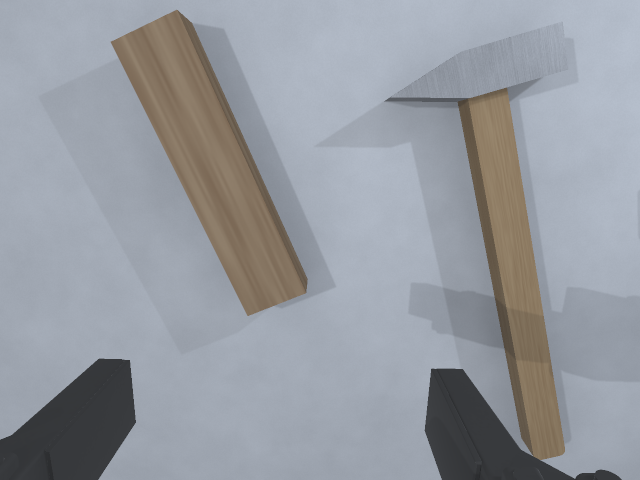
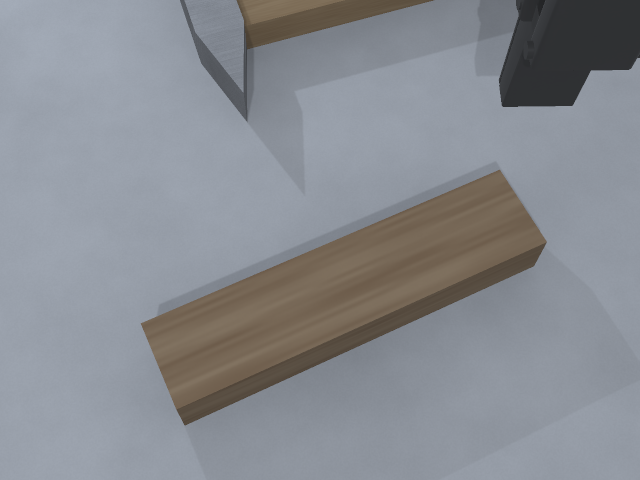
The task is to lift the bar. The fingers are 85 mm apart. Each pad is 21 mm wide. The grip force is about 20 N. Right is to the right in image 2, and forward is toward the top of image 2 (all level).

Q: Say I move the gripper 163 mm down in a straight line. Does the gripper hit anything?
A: Yes.
